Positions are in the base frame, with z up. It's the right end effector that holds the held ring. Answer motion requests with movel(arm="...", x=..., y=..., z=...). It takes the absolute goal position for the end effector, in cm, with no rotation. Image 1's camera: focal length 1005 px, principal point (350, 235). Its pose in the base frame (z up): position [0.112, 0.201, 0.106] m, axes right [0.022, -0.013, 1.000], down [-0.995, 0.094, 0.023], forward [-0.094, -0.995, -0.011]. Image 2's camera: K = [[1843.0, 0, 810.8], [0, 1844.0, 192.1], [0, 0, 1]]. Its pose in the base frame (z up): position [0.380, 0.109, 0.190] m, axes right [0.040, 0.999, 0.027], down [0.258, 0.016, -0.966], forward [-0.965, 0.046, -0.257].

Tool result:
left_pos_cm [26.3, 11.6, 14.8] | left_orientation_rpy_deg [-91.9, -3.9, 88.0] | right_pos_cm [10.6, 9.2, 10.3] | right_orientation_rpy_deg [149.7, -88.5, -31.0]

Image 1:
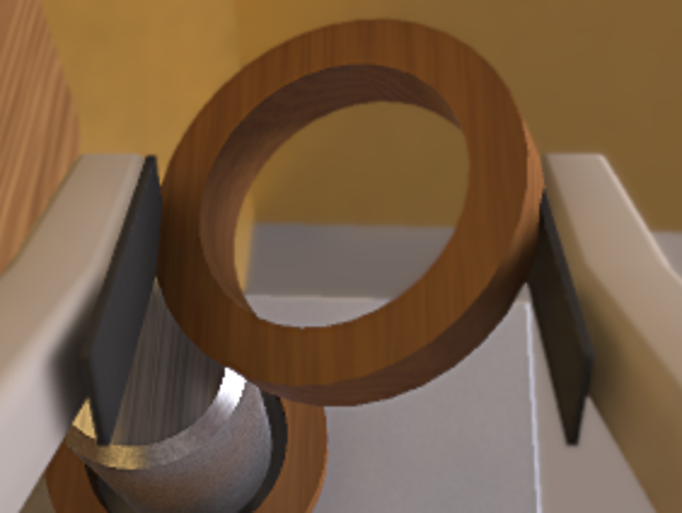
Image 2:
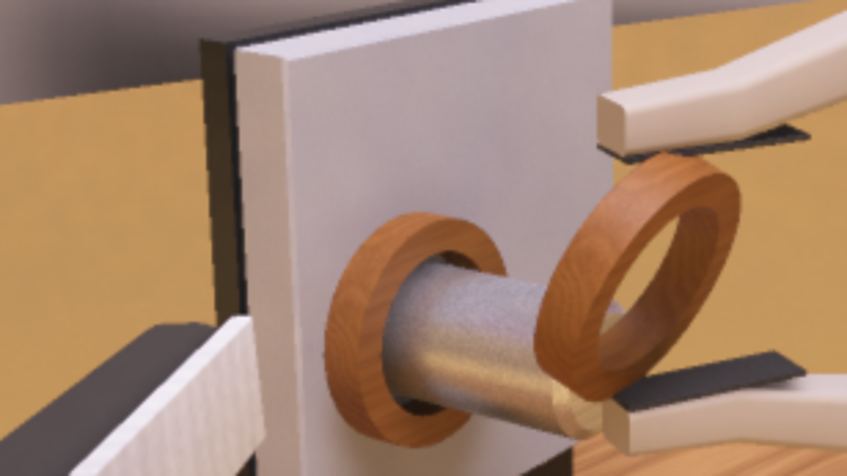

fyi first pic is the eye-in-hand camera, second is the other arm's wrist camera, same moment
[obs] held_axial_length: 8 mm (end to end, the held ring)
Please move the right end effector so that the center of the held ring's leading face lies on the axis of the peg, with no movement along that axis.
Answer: movel(arm="right", x=9.5, y=9.8, z=7.9)
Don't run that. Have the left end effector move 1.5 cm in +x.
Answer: movel(arm="left", x=27.8, y=11.6, z=14.8)
